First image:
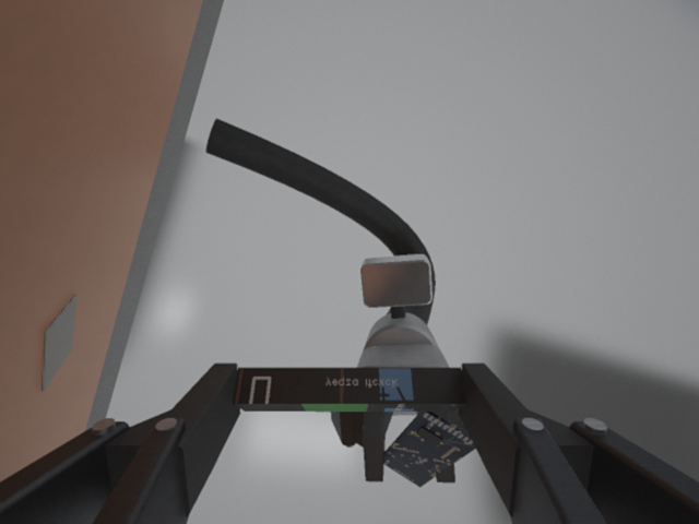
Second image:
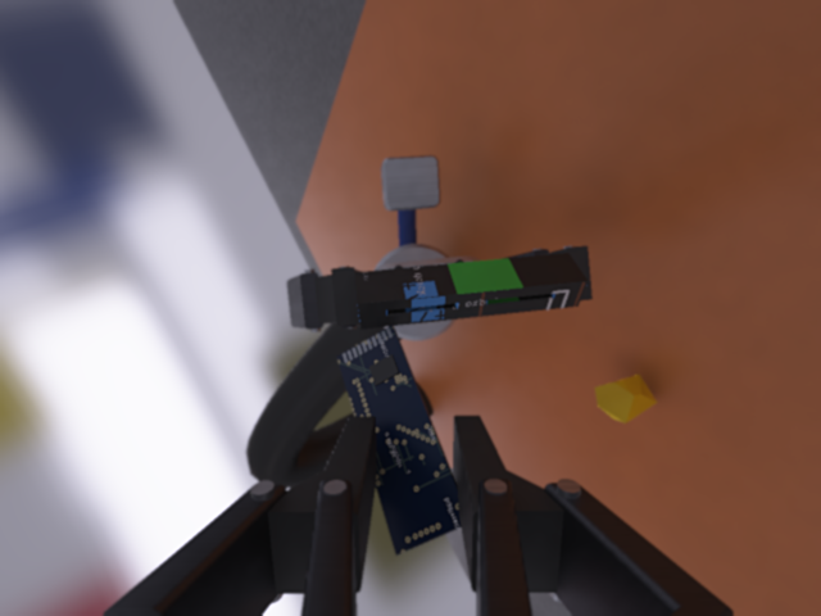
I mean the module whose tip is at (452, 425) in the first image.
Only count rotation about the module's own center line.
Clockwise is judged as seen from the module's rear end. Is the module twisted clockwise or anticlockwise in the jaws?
Anticlockwise

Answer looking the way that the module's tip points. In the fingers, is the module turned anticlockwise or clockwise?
Anticlockwise
